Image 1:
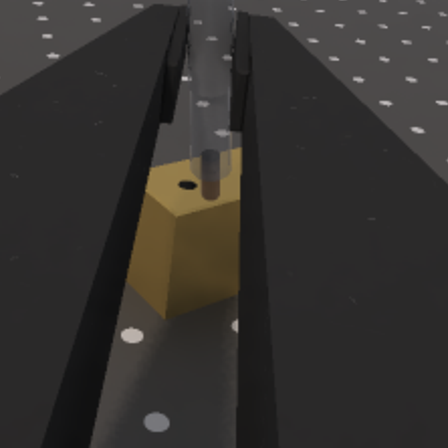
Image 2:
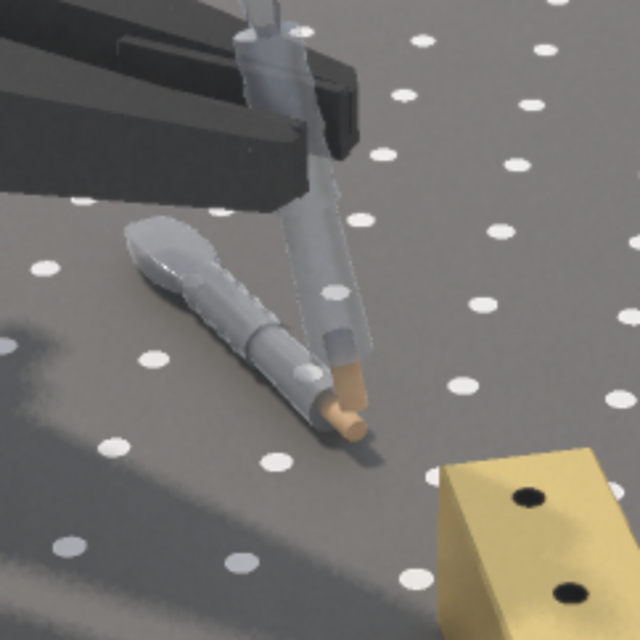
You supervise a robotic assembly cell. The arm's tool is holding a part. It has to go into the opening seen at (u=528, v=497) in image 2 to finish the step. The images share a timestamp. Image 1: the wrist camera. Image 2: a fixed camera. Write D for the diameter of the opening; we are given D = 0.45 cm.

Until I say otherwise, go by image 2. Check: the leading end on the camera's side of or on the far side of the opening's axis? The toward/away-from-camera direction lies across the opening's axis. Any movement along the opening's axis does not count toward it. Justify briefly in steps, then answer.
Image 2: leading end at (354, 406), opening at (528, 497)
Image 1: leading end at (210, 194), opening at (187, 185)
Let g be the gap along the axis, d the offset away from image 2's camera, and s the offset to the right in image 2
s ≈ -23.2 mm
In image 2 it looks 11.1 mm out along the axis: 0.81 g + 0.59 d + 0.03 s = 11.1
In image 1 it looks 4.9 mm across the axis (right is positive): -0.91 d - 0.42 s = 4.9
Solving: g = 10.7 mm, d = 5.3 mm
So: Far side
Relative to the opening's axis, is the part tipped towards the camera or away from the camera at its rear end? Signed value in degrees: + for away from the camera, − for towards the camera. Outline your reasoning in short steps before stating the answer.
If it were straight, the part would be seen about 56° from end-on
It's seen about 69° from end-on
Its rear end leans 69 - 56 = 13° away from the camera, so its leading end points towards the camera
So: 13
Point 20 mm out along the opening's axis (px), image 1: (196, 106)
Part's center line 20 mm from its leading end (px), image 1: (210, 118)
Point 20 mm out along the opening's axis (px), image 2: (533, 371)
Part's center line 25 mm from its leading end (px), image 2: (312, 230)
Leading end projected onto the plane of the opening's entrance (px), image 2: (355, 472)
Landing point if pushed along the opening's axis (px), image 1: (205, 240)
